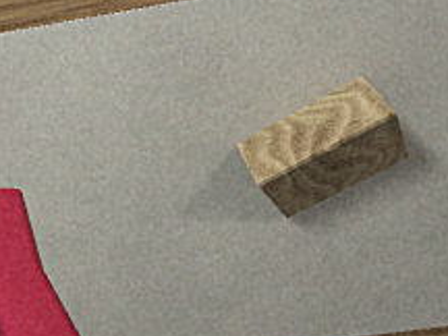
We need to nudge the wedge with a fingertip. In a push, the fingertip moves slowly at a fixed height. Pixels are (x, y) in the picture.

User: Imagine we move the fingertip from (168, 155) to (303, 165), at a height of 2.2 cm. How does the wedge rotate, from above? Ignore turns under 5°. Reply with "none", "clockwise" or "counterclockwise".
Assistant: counterclockwise
